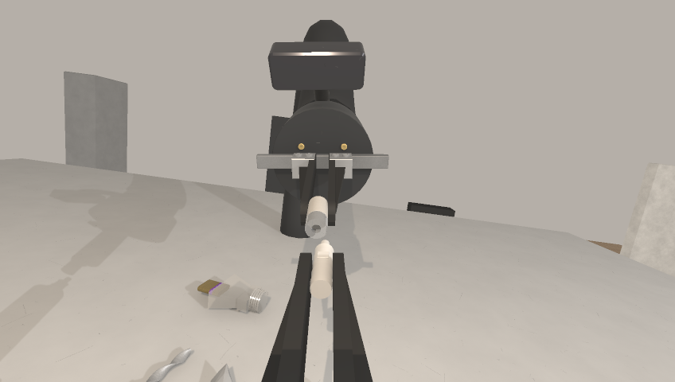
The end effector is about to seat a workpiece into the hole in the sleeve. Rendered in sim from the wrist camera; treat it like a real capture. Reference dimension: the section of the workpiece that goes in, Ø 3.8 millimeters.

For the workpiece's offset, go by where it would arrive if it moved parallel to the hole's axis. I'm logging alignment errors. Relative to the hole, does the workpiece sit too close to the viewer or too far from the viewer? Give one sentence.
It sits too far from the viewer.
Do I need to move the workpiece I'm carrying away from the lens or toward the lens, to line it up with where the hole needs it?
I need to move it toward the lens.
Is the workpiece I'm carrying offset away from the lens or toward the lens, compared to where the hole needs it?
It's offset away from the lens.
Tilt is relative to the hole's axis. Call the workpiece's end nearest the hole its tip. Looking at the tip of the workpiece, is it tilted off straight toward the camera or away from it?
Away
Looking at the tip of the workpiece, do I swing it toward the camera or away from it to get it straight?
Toward
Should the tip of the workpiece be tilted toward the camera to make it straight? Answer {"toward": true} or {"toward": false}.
{"toward": true}
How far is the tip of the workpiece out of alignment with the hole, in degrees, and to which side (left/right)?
2 degrees, right
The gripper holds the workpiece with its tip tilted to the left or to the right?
The tip is tilted to the right.
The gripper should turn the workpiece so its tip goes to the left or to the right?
So the tip goes to the left.
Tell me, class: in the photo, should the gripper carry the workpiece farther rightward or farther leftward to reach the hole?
It should carry it farther leftward.
